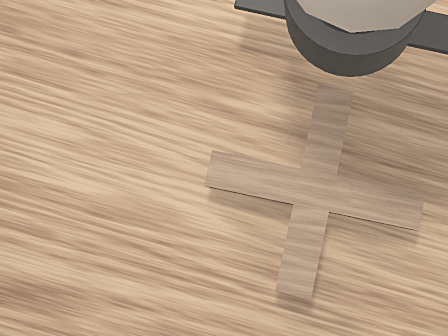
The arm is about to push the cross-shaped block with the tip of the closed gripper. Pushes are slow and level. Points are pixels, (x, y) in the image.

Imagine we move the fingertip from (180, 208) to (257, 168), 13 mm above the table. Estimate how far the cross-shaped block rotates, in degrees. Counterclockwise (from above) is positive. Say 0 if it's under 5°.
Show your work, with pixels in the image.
In the image, it goes mostly right.
The center of mass is at (314, 191).
The push's line passes above the center of mass.
Pushing right, above the center of mass, turns it clockwise.
Answer: -17
